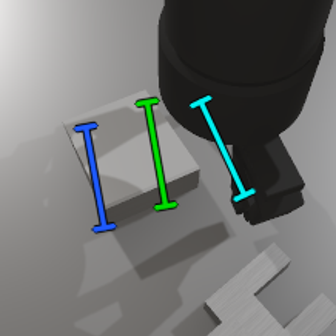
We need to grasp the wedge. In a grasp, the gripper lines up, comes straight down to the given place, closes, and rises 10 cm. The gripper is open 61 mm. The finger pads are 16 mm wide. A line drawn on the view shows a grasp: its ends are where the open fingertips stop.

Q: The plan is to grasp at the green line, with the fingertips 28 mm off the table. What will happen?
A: The fingers miss it, and close on air.
